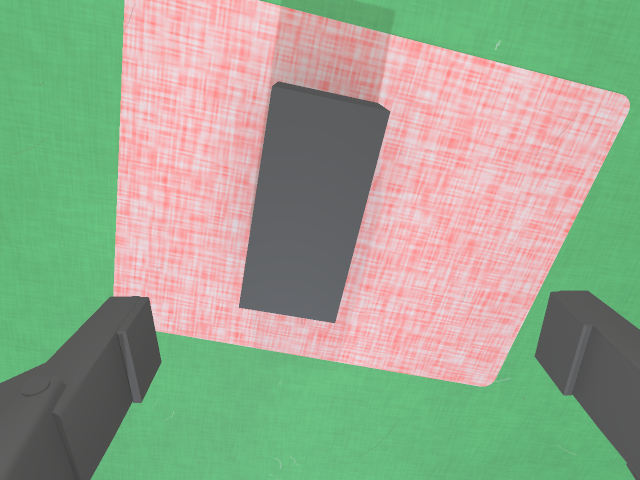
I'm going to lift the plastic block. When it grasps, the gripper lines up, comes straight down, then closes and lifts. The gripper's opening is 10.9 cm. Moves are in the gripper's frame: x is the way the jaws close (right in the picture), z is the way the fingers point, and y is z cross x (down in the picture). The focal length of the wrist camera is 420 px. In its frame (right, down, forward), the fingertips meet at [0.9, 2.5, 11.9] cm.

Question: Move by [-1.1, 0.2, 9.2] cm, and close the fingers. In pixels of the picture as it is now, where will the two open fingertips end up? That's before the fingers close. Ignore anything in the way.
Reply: [198, 221] and [422, 218]

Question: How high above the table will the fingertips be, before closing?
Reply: 4.1 cm

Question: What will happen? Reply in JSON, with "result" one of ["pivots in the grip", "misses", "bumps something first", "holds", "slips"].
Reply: {"result": "misses"}
